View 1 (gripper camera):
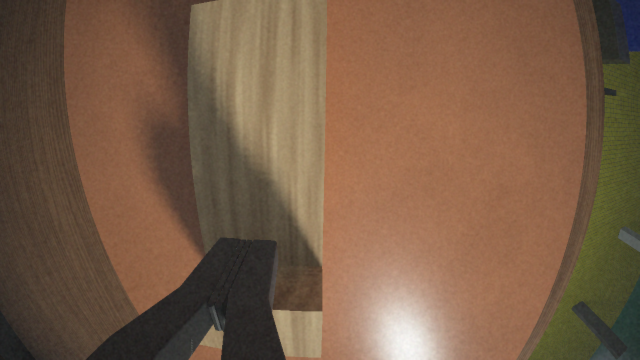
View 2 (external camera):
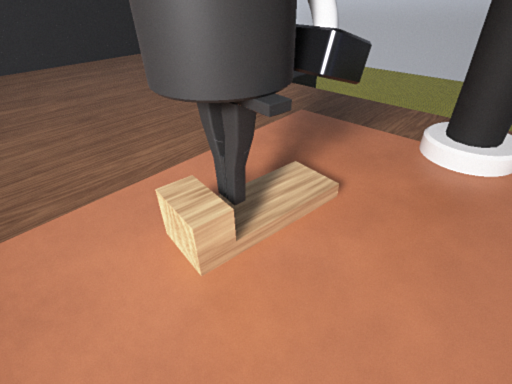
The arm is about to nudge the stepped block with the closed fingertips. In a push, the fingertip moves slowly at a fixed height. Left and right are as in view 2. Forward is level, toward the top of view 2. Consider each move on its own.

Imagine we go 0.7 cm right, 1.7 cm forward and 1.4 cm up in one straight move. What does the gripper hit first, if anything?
Nothing

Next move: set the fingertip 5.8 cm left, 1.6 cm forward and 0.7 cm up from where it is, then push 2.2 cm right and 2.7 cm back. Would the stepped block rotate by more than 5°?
Yes.

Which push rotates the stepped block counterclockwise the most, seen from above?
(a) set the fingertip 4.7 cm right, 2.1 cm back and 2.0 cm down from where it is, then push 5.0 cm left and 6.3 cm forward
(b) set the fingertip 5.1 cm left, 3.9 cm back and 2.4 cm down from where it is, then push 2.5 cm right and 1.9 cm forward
(a)

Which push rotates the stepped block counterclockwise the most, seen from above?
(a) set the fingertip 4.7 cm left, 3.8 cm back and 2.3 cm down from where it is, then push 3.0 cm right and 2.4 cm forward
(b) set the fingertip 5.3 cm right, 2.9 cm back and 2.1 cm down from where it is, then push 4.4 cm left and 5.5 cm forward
(b)

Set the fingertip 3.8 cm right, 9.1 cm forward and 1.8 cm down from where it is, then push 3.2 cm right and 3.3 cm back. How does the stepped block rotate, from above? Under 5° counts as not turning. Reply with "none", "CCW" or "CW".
CW

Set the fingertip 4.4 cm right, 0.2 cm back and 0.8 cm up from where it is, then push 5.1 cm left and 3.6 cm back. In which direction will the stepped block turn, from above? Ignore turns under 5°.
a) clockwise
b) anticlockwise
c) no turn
a

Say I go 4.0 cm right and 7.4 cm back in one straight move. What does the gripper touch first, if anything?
Nothing

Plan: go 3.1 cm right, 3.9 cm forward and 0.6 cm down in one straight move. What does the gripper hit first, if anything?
Nothing

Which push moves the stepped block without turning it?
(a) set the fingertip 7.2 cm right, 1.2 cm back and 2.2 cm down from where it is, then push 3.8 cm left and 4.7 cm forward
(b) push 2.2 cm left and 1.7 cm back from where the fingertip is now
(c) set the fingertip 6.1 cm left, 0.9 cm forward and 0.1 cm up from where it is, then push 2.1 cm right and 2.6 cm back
(b)
